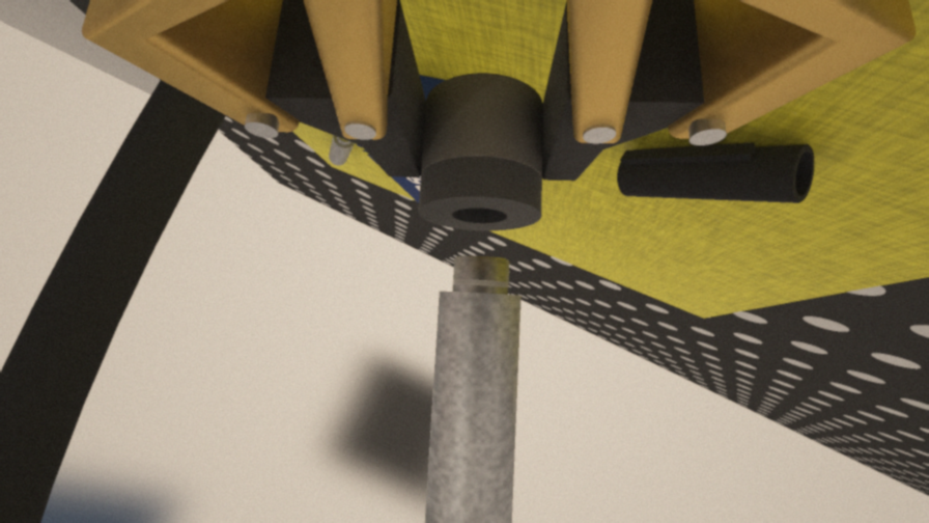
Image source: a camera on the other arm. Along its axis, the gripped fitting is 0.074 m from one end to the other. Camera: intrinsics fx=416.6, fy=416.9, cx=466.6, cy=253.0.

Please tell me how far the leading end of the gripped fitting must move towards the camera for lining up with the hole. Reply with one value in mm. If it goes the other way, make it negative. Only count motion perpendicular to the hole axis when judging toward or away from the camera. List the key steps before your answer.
Leading end at (481, 258), hole at (479, 216)
Gap along the axis ≈ 9.6 mm
Pushed straight in, it lands at (483, 209)
Its miss has a component of 7.1 px nearer to the camera
Scale that way ≈ 1.43 px/mm
Offset = 7.1 / 1.43 = 5.0 mm
Answer: -5.0

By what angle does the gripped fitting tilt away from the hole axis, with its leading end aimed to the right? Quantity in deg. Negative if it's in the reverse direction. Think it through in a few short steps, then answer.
Leading end at (481, 258)
30 mm back along its center line: (473, 425)
If it were straight, that would be at (475, 428)
The difference has a component of 2.2 px to the left
At about 5.67 px/mm, that's 2.2 / 5.67 = 0.4 mm
Its tail end leans asin(0.4 / 30) = 1° that way, so its leading end points to the right
Answer: 1

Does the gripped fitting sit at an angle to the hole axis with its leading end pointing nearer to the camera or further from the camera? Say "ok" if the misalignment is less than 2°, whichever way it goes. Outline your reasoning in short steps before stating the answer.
If it were straight, the gripped fitting would be seen about 80° from end-on
It's seen about 84° from end-on
Its tail end leans 84 - 80 = 4° further from the camera, so its leading end points nearer to the camera
Answer: Nearer

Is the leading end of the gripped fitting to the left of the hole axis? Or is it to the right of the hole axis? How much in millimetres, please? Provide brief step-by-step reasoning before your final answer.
Leading end at (481, 258), hole at (479, 216)
Gap along the axis ≈ 9.6 mm
Pushed straight in, it lands at (483, 209)
Its miss has a component of 3.9 px to the right
Scale that way ≈ 5.07 px/mm
Offset = 3.9 / 5.07 = 0.8 mm
Answer: Right, 0.8 mm

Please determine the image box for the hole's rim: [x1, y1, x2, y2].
[452, 207, 507, 223]

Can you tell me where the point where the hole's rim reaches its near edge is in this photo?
(479, 208)

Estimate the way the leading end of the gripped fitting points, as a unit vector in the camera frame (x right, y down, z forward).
[0.06, -0.99, 0.11]

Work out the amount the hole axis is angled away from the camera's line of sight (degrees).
74°
